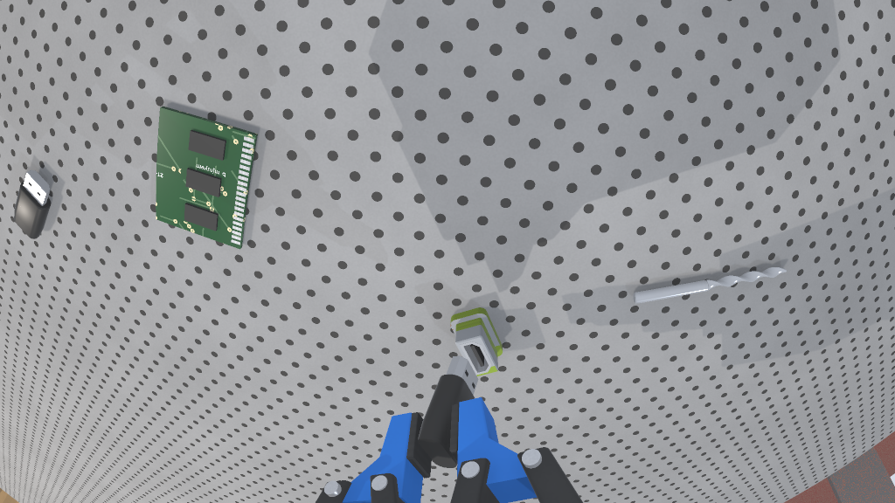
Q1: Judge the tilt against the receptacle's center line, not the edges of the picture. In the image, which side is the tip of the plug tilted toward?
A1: Right
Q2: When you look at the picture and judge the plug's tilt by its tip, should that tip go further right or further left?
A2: The tip should go further left.
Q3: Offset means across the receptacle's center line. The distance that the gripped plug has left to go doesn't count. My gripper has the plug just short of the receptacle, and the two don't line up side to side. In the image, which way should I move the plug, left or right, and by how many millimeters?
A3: Right, 3.4 mm
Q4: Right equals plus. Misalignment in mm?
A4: -3.4 mm
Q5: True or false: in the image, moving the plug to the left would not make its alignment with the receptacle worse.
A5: False
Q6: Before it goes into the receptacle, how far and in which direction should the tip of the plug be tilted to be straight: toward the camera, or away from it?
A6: 6° away from the camera
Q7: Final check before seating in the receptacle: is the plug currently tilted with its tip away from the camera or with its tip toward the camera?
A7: It is tilted with its tip 6° toward the camera.
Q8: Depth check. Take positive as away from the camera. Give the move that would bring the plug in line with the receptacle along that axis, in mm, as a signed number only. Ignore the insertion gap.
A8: +8.2
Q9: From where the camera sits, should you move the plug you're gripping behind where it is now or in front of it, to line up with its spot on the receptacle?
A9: Behind
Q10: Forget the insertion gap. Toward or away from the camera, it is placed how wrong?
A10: Too much toward the camera
